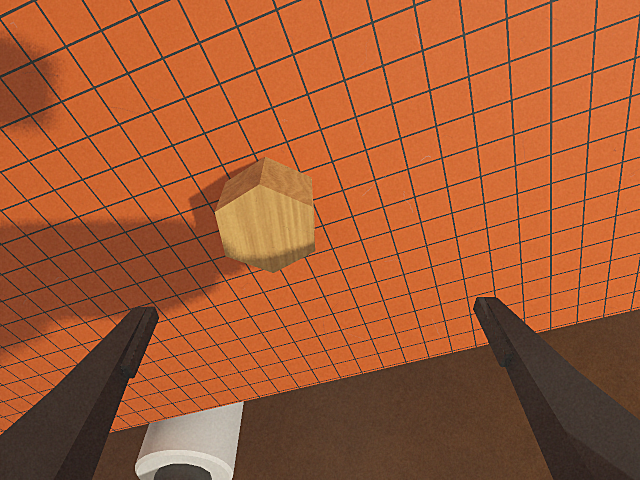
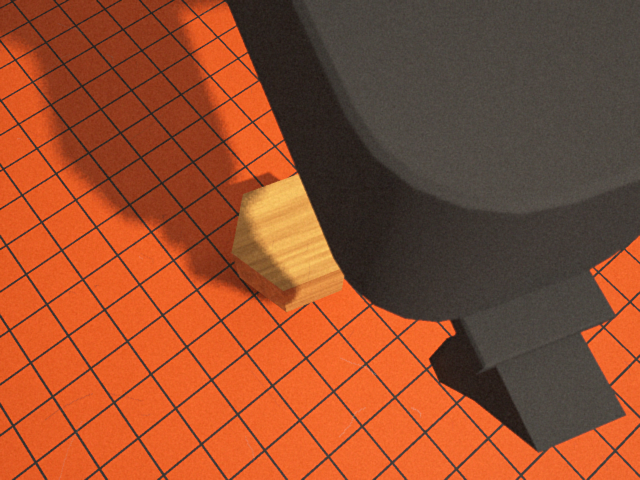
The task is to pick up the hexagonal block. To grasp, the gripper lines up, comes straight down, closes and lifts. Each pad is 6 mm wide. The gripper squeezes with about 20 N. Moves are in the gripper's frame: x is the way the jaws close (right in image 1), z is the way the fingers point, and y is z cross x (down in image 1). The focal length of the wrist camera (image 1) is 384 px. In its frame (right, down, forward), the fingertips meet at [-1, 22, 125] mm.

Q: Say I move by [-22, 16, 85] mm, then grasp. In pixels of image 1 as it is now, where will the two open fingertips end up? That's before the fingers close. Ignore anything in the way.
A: [175, 214] and [370, 209]

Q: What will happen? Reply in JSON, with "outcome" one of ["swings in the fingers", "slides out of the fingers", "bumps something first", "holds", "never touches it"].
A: {"outcome": "holds"}

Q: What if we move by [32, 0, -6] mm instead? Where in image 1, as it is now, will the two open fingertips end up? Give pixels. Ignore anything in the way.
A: [252, 323] and [580, 313]

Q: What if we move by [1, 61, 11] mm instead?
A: [203, 390] and [436, 382]
